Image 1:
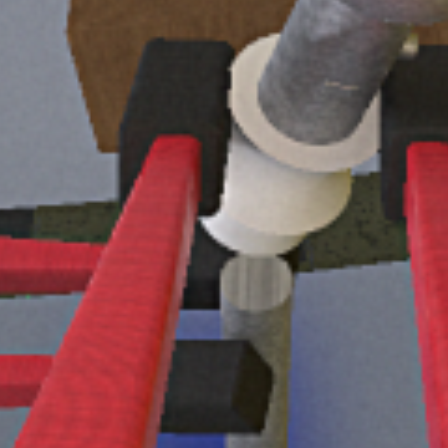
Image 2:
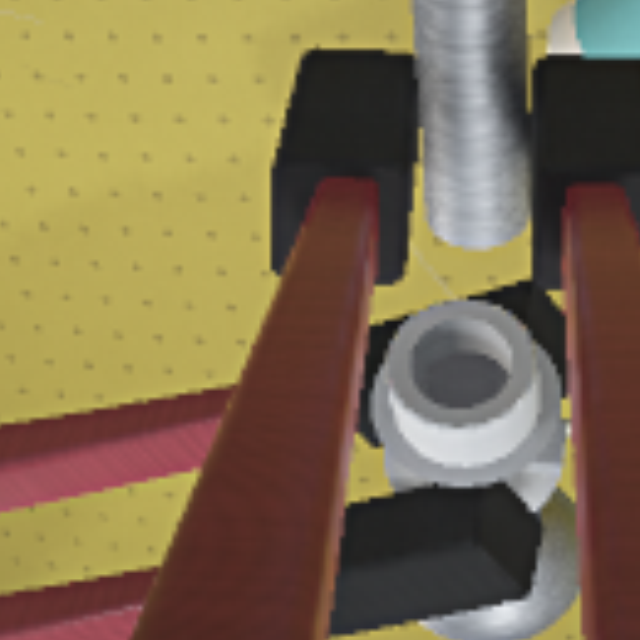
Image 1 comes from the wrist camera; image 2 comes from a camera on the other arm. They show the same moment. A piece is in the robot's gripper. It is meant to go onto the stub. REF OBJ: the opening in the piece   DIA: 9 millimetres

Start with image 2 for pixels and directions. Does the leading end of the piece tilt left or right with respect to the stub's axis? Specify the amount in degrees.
2° left
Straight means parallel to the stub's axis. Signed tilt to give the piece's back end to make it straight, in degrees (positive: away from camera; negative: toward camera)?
-16°
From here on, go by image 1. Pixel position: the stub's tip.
(256, 280)
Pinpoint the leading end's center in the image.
(253, 206)
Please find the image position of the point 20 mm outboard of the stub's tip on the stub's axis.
(256, 188)
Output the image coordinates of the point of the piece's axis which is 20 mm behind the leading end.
(306, 106)
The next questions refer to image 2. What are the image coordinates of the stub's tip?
(478, 210)
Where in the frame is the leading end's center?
(461, 363)
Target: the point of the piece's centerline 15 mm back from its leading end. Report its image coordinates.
(470, 428)
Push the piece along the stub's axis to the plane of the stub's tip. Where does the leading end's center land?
(452, 210)
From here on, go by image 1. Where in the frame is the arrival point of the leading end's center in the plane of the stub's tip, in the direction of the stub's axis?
(253, 295)
